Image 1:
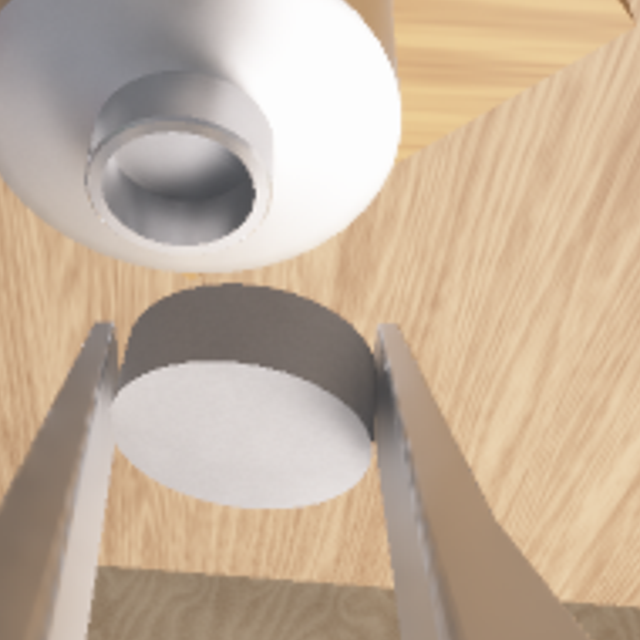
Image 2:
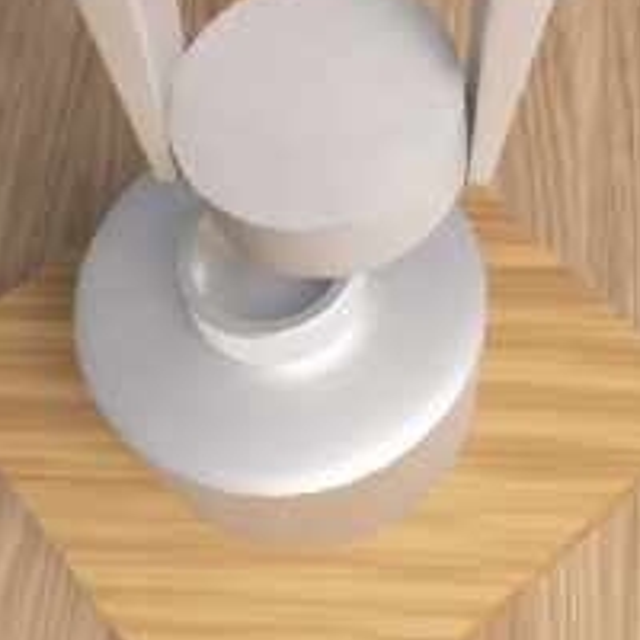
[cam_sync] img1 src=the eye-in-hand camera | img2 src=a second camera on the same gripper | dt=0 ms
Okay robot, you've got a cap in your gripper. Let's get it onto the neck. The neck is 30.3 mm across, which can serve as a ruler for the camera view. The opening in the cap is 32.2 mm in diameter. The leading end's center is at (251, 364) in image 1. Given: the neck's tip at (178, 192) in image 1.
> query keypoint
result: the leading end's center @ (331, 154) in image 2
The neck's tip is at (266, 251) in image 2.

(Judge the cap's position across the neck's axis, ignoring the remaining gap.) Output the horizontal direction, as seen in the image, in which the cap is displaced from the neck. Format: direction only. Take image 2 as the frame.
right
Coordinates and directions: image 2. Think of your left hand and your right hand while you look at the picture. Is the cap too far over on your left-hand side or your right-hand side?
It's too far over on the right-hand side.
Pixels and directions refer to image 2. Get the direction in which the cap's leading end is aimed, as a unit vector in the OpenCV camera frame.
[0.15, 0.36, 0.92]
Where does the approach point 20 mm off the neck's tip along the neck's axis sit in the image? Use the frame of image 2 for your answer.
(246, 184)
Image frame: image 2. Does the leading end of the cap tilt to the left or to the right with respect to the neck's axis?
right
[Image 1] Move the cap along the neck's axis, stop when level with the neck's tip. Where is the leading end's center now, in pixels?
(259, 208)
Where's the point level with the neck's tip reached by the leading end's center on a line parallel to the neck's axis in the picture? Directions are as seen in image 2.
(347, 267)
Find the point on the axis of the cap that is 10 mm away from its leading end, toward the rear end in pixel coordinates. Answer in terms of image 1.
(241, 423)
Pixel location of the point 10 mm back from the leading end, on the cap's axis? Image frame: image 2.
(317, 109)
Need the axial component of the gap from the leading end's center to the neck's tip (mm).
31.8 mm
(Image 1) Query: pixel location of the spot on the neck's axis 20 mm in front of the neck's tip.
(166, 284)
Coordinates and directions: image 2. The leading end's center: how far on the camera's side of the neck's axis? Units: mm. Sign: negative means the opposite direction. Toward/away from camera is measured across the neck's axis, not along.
5.9
